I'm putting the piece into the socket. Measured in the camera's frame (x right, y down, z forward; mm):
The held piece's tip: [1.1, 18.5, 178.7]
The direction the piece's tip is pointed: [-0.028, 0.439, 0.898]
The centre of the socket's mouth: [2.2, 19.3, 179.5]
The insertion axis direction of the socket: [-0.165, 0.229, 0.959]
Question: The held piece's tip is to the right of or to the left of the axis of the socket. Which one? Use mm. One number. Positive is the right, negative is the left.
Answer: -1.3

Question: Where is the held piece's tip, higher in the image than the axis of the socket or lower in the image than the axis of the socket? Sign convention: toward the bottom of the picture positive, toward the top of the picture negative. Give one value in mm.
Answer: -0.6

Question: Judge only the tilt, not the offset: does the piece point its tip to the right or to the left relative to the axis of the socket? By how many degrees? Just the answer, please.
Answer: 8 deg right

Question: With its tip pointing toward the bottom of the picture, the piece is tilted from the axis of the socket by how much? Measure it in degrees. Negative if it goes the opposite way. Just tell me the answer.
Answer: 13
